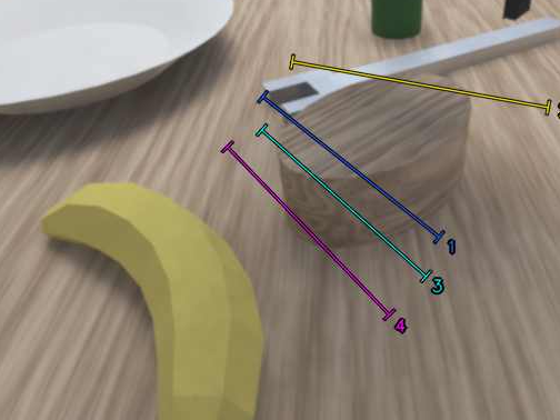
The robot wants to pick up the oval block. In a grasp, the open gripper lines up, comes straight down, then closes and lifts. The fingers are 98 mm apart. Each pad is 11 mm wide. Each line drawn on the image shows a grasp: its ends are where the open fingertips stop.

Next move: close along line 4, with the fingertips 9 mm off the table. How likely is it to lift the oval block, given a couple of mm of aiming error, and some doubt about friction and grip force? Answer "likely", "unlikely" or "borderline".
unlikely
